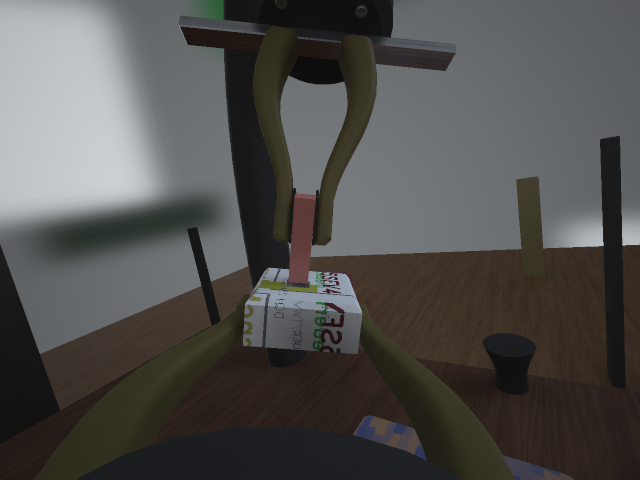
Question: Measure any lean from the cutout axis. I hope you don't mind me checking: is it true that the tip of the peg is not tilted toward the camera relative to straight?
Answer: Yes

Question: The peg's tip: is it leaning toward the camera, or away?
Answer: away

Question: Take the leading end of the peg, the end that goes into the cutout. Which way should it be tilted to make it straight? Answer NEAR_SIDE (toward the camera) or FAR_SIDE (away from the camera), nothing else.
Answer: NEAR_SIDE
